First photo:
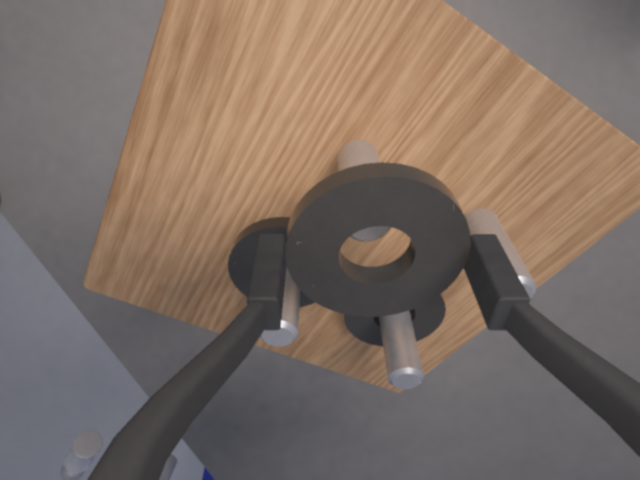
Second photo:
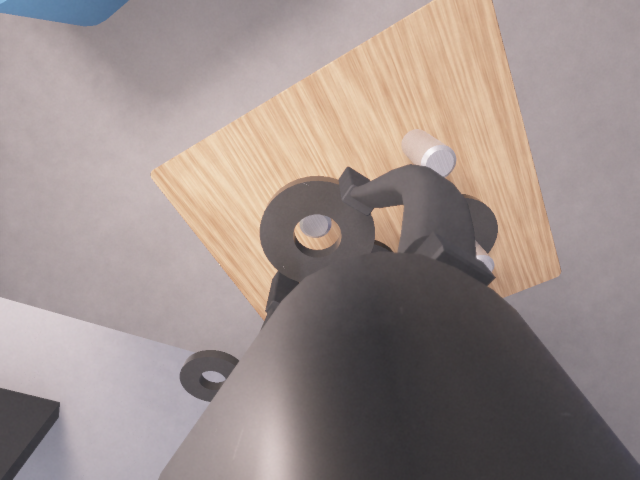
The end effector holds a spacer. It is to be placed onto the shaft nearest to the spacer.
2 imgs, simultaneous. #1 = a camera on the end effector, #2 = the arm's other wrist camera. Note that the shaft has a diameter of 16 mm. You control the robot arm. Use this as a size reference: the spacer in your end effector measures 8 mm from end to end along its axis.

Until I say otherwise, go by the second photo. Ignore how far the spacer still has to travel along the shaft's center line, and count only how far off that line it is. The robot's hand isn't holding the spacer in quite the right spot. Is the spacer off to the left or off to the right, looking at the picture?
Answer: It's off to the right.
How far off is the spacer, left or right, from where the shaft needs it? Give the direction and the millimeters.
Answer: 1.1 mm right
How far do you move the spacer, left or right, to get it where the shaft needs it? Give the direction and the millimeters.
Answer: 1.1 mm left
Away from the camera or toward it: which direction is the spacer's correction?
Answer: Away from the camera.
